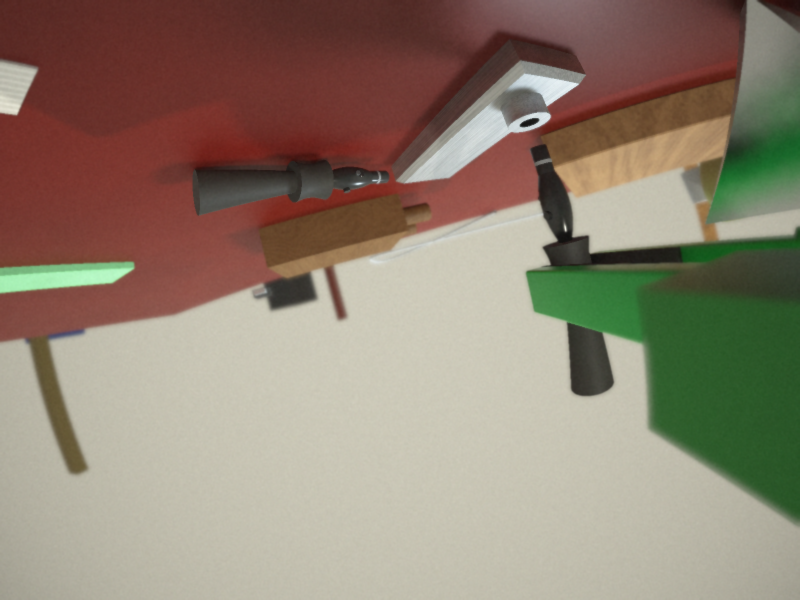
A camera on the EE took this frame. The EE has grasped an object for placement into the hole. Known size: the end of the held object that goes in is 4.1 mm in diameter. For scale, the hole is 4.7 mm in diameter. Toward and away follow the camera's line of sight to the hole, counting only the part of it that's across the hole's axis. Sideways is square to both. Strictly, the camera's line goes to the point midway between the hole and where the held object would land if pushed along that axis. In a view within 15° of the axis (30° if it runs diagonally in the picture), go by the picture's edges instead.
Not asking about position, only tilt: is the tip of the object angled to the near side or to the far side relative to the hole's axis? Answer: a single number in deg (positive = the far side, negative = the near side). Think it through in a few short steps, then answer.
If it were straight, the object would be seen about 75° from end-on
It's seen about 81° from end-on
Its tail end leans 81 - 75 = 6° to the far side, so its tip points to the near side
Final answer: -6

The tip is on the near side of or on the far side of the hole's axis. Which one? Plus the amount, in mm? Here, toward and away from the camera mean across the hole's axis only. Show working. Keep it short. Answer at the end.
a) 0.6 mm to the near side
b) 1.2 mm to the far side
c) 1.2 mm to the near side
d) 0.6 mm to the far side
Tip at [537, 146], hole at [529, 122]
Gap along the axis ≈ 6.5 mm
Pushed straight in, it lands at [528, 121]
Its miss has a component of 1.7 px to the near side
Scale that way ≈ 1.43 px/mm
Offset = 1.7 / 1.43 = 1.2 mm
Final answer: c

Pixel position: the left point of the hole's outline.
[520, 125]

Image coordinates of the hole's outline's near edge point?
[528, 119]

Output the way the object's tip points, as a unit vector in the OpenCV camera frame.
[-0.29, -0.95, -0.12]

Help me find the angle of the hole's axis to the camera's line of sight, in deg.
71

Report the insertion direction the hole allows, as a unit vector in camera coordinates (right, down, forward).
[-0.27, -0.96, 0.00]

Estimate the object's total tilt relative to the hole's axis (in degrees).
7
